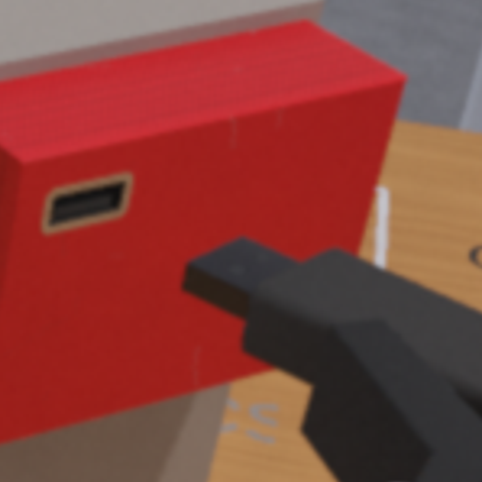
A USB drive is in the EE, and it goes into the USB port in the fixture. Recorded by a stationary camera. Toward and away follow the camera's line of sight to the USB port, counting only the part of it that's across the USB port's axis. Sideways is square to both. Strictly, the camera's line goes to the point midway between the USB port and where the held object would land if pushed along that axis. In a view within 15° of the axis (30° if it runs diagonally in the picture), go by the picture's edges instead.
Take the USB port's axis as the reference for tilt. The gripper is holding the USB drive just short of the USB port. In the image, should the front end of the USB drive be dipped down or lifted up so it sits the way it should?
up

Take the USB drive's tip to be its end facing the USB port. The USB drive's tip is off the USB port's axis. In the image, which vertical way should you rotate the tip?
Up

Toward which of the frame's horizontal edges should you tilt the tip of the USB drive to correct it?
Toward the top edge

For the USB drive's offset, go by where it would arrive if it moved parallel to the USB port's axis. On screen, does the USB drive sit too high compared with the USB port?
Yes

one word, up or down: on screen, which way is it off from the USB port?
up

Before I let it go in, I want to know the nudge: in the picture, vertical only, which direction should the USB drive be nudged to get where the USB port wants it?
Down

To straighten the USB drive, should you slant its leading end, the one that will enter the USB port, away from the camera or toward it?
away

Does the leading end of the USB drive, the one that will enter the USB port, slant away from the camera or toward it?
toward

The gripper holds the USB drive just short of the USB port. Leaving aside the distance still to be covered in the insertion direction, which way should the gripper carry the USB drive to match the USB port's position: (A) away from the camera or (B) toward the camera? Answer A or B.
B

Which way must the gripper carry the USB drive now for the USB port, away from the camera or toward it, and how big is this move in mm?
Toward the camera, 1.9 mm.
